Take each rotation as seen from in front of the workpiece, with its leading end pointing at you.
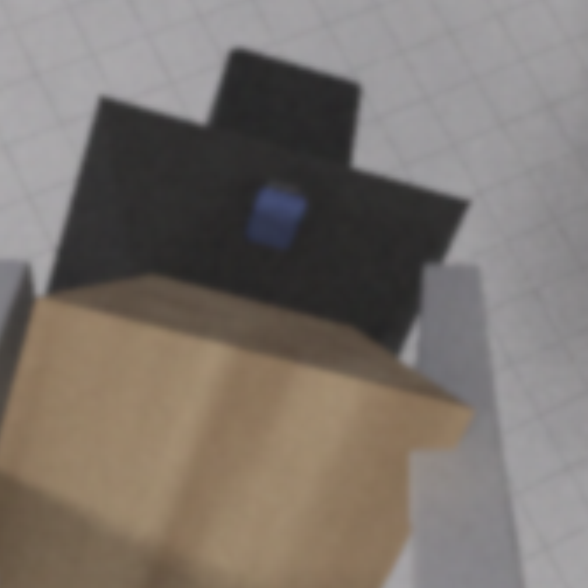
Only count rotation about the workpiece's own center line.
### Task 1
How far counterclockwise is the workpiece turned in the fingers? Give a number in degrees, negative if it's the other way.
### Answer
20
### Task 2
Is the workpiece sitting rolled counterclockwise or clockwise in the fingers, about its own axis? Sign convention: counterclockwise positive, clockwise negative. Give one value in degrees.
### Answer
20
